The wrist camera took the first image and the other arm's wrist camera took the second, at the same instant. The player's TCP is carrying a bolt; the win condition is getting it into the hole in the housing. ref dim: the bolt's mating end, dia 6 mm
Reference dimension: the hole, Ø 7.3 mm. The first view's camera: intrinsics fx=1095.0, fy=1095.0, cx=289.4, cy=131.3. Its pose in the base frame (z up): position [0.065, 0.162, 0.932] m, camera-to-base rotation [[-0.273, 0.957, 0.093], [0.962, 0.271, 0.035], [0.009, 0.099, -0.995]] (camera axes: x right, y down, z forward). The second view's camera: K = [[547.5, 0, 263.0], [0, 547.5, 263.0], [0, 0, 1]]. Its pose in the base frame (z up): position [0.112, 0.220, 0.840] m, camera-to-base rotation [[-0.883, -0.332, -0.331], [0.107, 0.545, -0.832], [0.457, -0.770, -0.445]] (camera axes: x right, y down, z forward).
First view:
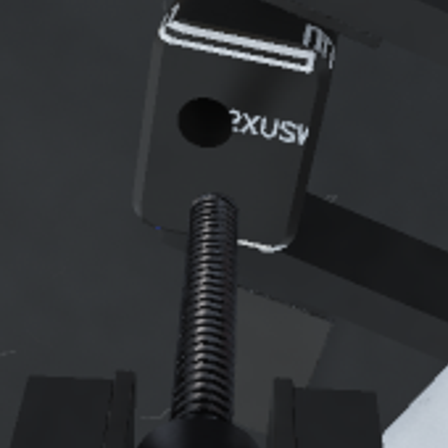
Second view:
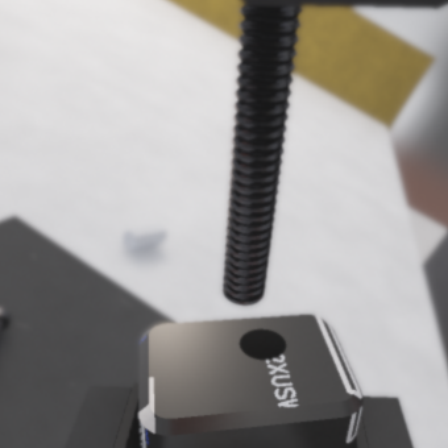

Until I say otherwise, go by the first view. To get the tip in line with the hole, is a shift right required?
no

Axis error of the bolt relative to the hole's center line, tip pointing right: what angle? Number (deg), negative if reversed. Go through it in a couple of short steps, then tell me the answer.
Tip at (214, 211)
30 mm back along its center line: (203, 386)
If it were straight, that would be at (163, 382)
The difference has a component of 39.8 px right
At about 10.5 px/mm, that's 39.8 / 10.5 = 3.8 mm
Its rear end leans asin(3.8 / 30) = 7° that way, so its tip points left
=> -7

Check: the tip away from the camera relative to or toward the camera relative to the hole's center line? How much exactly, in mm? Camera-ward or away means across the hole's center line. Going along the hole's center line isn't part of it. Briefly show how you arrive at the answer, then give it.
The first view: tip at (214, 211), hole at (205, 123)
The second view: tip at (243, 292), hole at (262, 344)
Let g be the gap along the axis, d the offset away from the first view's camera, and s the offset to the right in the first view
s ≈ 4.5 mm
In the first view it looks 9.6 mm out along the axis: 0.5 g + 0.87 d - 0.03 s = 9.6
In the second view it looks 6.7 mm out along the axis: 0.75 g - 0.07 d - 0.65 s = 6.7
Solving: g = 13.2 mm, d = 3.6 mm
=> away, 3.6 mm
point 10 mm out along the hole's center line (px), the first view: (191, 162)
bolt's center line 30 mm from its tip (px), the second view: (265, 72)
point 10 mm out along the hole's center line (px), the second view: (267, 291)
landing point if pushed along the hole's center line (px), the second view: (239, 364)
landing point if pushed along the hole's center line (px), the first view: (230, 157)

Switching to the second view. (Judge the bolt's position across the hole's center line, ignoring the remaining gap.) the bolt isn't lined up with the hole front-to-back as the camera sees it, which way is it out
forward, toward the camera

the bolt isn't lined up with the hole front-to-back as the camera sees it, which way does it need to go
back, away from the camera
